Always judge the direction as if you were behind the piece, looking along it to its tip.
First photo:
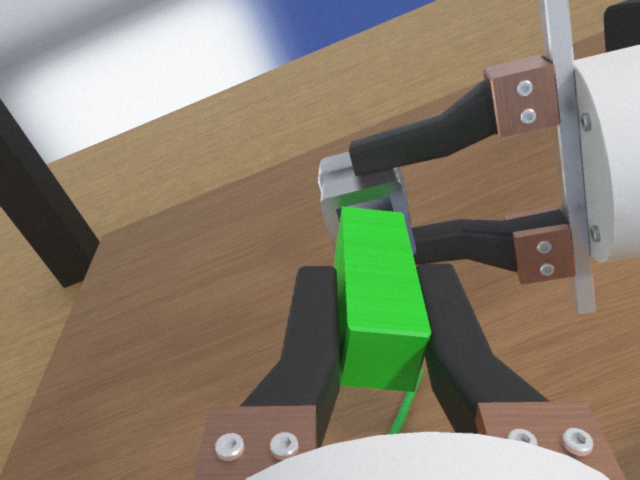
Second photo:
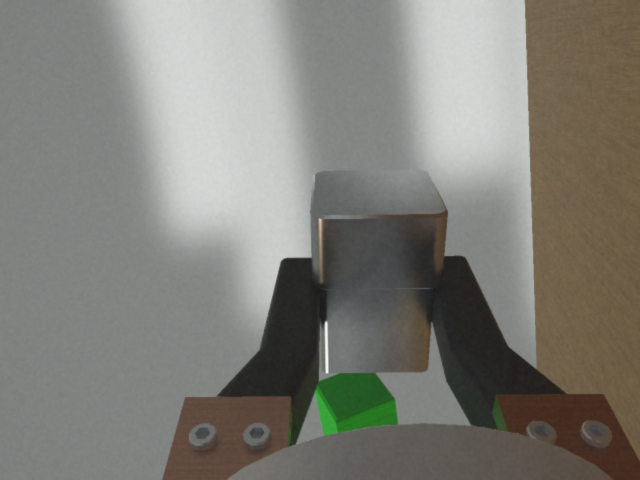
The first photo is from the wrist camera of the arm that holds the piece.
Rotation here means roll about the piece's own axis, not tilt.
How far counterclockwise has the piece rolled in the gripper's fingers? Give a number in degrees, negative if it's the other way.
-8
